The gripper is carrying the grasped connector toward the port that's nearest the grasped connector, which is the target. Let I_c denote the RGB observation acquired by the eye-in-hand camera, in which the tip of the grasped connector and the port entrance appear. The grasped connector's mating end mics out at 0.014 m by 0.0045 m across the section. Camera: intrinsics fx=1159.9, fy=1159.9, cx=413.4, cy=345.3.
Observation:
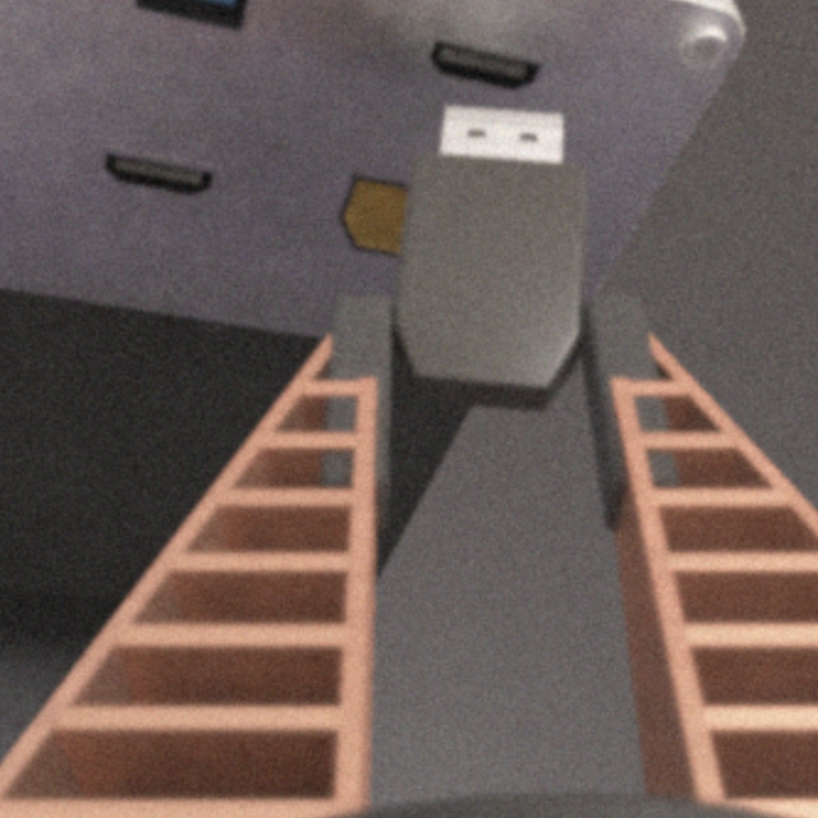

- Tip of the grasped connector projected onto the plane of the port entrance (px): (494, 75)
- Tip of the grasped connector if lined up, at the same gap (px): (491, 114)
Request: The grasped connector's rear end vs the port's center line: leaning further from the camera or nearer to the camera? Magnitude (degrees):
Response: Further, 7 degrees
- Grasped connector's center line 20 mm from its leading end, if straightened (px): (525, 233)
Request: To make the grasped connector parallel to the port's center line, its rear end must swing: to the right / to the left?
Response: Right
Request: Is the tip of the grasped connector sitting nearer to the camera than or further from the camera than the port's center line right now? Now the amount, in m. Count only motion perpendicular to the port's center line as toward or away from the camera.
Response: Further, 0.0016 m
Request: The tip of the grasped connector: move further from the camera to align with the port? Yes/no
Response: No
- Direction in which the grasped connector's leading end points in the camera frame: [0.10, -0.83, 0.54]
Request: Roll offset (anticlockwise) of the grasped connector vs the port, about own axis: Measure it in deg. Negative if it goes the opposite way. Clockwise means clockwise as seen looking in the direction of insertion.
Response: +17
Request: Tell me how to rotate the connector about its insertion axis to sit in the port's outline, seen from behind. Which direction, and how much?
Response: Clockwise, 17 degrees
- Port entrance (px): (483, 67)
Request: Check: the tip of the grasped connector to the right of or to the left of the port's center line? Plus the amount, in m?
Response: Right, 0.0012 m
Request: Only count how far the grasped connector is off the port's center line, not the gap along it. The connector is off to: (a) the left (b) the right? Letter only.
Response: b
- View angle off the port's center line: 35 degrees
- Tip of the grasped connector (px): (503, 122)
